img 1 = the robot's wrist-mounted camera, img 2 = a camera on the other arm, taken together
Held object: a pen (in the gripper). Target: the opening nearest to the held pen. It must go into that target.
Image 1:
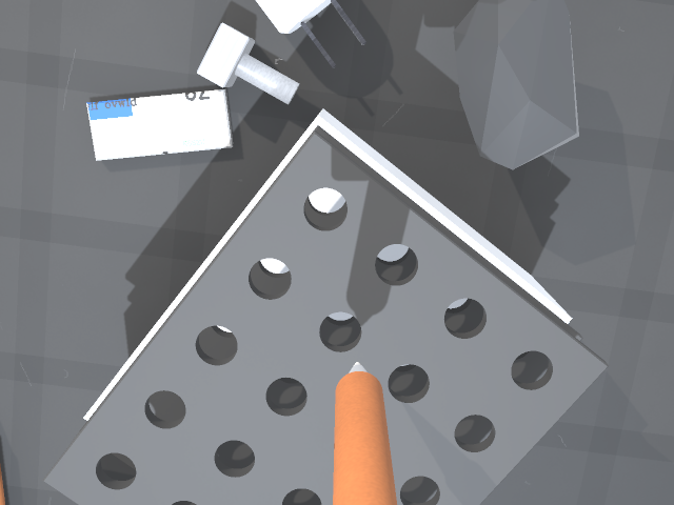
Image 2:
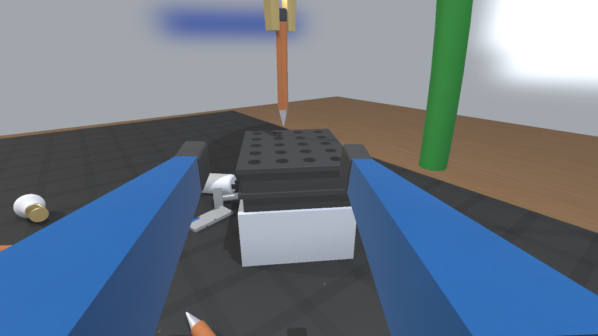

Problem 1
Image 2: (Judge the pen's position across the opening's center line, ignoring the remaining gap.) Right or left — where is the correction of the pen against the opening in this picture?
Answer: Left

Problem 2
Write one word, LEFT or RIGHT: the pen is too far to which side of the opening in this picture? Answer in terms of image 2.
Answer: RIGHT

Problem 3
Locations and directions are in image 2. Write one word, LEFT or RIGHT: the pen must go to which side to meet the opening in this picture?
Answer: LEFT
